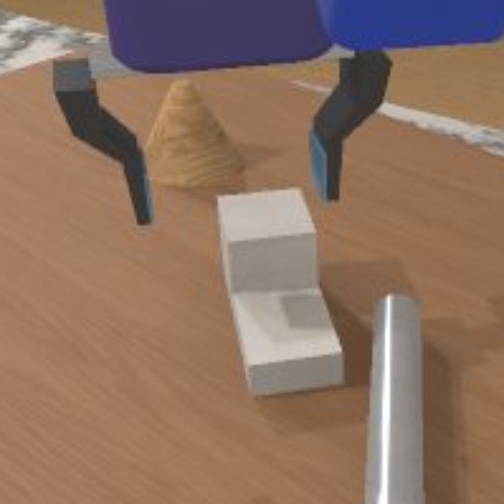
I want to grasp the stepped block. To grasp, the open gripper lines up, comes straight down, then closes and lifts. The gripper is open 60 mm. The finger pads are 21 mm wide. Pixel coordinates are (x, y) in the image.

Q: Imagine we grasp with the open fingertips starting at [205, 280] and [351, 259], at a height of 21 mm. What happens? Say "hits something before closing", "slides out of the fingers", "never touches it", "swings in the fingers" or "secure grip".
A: secure grip
